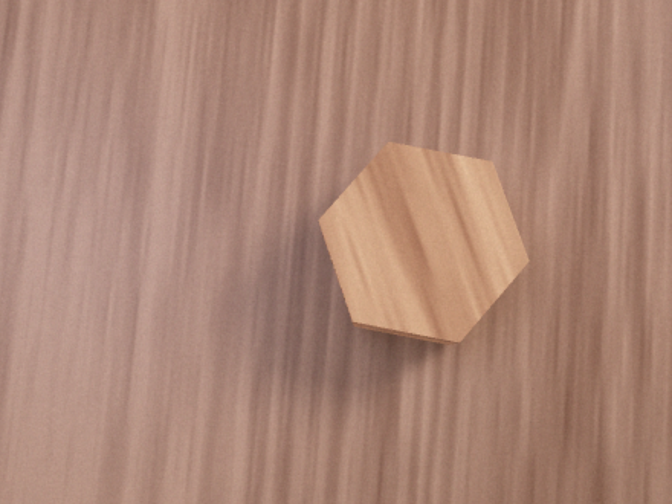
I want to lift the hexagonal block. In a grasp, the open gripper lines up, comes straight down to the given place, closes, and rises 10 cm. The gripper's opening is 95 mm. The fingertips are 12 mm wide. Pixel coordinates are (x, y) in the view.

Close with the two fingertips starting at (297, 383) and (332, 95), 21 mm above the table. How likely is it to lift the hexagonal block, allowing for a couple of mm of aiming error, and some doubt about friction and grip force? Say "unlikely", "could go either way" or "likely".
unlikely
